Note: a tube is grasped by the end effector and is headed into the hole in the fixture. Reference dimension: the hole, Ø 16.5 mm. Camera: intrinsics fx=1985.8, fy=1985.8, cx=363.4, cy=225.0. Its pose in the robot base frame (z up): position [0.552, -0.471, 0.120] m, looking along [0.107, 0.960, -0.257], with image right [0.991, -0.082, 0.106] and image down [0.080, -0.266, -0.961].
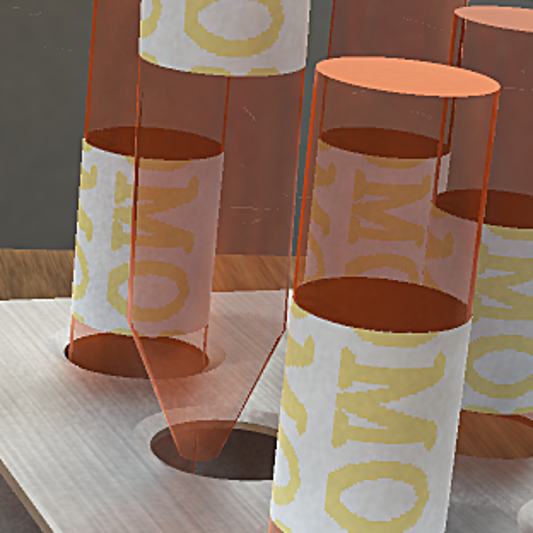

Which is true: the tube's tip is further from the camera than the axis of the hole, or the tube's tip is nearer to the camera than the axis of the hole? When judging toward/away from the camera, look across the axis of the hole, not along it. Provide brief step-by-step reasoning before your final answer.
Tip at (198, 453), hole at (232, 441)
Gap along the axis ≈ 0.2 mm
Pushed straight in, it lands at (198, 455)
Its miss has a component of 17.0 px nearer to the camera
Scale that way ≈ 3.72 px/mm
Offset = 17.0 / 3.72 = 4.6 mm
Answer: nearer
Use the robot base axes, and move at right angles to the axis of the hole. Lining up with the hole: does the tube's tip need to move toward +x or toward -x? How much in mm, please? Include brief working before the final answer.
Move to the right ≈ 3.2 mm, along [1.00, -0.05, 0.00]
Move further from the camera ≈ 4.6 mm, along [0.05, 1.00, 0.00]
x: 3.2 × 1.0 + 4.6 × 0.05 = 3.4 mm
Answer: +x, 3.4 mm
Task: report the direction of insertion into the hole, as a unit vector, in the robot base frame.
[0.00, 0.00, -1.00]
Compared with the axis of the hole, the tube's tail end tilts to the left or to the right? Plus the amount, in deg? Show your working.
Tip at (198, 453)
30 mm back along its center line: (216, 160)
If it were straight, that would be at (225, 159)
The difference has a component of 8.7 px to the left
At about 10.56 px/mm, that's 8.7 / 10.56 = 0.8 mm
Its tail end leans asin(0.8 / 30) = 2° that way, so its tip points to the right
Answer: left, 2°
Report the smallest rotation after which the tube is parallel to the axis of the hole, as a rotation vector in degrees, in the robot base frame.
[-1, 2, 0]
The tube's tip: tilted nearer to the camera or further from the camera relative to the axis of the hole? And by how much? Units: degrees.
further, 1°
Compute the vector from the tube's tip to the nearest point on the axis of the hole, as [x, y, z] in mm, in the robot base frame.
[3.4, 4.4, 0.0]
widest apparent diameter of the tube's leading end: 39 px
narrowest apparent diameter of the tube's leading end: 15 px
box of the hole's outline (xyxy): [150, 412, 312, 473]
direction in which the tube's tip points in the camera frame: [-0.08, 0.96, 0.28]
